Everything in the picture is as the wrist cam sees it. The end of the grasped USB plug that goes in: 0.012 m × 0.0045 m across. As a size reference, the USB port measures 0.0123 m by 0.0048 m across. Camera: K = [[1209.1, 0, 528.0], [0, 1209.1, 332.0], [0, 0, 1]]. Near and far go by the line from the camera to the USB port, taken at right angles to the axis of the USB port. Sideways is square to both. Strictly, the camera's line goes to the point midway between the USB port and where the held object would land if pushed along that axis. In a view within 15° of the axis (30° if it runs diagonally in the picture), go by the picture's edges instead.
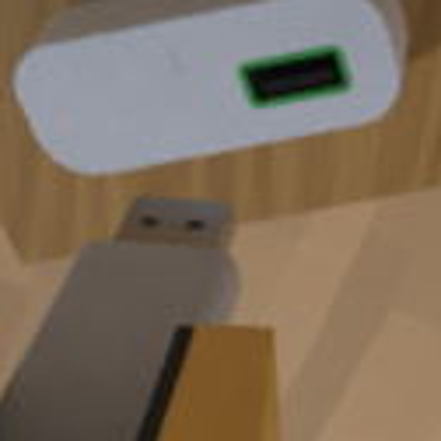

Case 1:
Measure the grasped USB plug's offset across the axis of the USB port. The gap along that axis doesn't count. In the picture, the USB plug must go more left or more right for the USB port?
More right
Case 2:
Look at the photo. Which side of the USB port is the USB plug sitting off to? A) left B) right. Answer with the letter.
A
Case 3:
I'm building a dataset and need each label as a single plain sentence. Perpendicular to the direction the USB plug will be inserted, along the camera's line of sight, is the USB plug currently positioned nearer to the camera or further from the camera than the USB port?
It is positioned further from the camera.
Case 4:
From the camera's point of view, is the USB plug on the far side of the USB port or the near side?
The far side
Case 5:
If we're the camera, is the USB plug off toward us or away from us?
away from us
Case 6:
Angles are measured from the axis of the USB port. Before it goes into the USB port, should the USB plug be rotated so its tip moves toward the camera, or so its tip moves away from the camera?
It should be rotated so its tip moves away from the camera.
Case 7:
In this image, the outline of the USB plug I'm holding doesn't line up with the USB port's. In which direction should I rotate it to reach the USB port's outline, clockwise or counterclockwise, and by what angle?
Counterclockwise, 16°.
